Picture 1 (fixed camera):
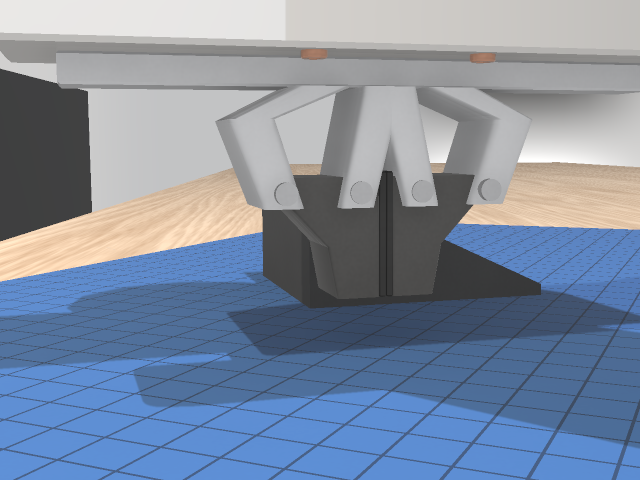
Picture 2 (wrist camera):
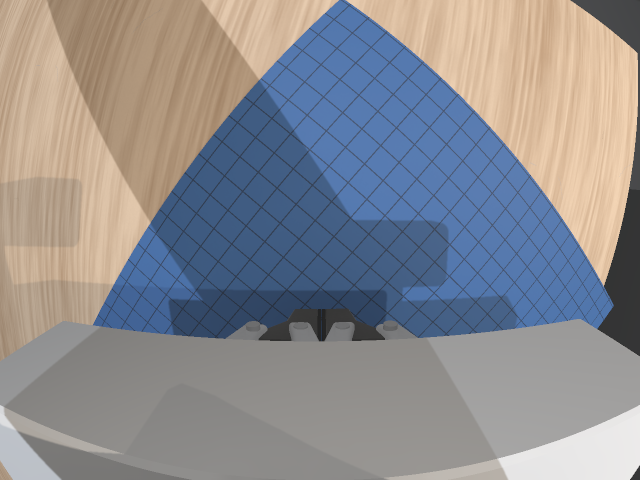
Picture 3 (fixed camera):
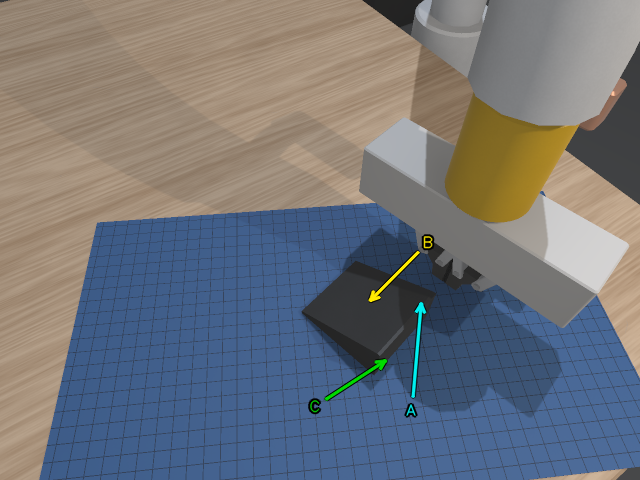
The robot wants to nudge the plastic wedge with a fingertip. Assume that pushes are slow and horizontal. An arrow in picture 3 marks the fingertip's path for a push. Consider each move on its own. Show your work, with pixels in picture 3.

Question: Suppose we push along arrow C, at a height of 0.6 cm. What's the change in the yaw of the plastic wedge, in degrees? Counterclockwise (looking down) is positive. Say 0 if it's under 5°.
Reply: Center of mass: [375, 315]
Path: [326, 398] to [385, 360]
Looking along the push, its line passes 2.7 cm right of the center of mass.
Pushing on the right turns it counterclockwise.
Answer: 13

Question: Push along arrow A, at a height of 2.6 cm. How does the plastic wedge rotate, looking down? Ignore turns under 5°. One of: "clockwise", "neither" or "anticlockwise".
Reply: Center of mass: [375, 315]
Path: [413, 396] to [421, 304]
Looking along the push, its line passes 2.7 cm right of the center of mass.
Pushing on the right turns it counterclockwise.
Answer: anticlockwise
